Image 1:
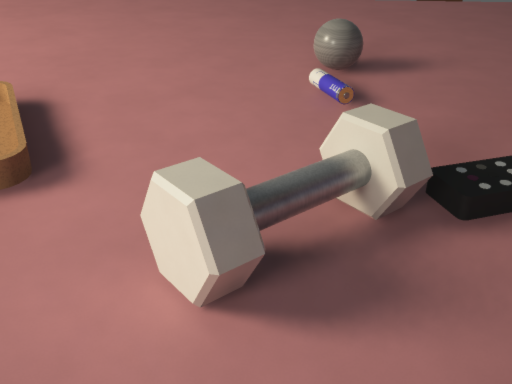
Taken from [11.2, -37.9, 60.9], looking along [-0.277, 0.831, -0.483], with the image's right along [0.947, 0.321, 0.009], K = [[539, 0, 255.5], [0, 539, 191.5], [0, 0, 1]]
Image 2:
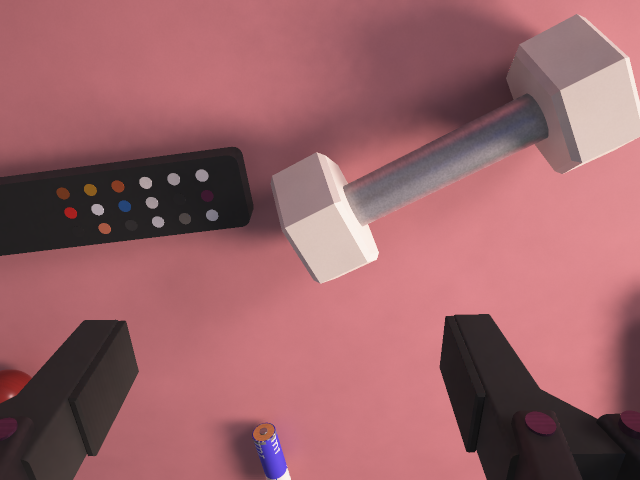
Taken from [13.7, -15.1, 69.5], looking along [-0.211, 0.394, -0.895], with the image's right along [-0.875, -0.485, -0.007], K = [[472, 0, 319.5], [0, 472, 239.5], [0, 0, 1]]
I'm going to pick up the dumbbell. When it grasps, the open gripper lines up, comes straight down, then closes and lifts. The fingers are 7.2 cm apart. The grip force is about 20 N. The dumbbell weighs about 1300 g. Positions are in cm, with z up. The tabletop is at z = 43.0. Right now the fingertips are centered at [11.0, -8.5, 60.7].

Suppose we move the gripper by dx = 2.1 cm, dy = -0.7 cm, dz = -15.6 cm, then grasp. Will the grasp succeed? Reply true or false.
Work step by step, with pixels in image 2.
Open fingertips: [207, 125] and [347, 121]
Their height above the table: 2.2 cm
Way in: clear.
Between the pads: nothing. They close 0.5 cm to the side of it.
Answer: false
